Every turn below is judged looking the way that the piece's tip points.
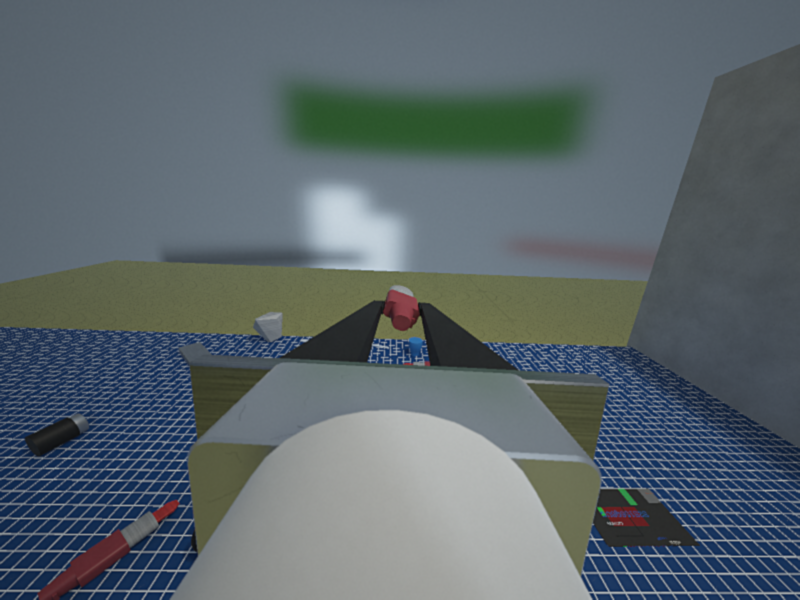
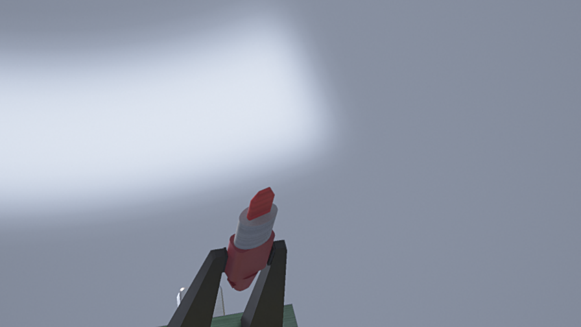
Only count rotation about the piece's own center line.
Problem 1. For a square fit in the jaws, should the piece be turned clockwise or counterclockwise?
counterclockwise

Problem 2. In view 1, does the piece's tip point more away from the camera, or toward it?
away

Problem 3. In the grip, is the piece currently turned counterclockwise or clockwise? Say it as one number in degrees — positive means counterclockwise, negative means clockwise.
-18
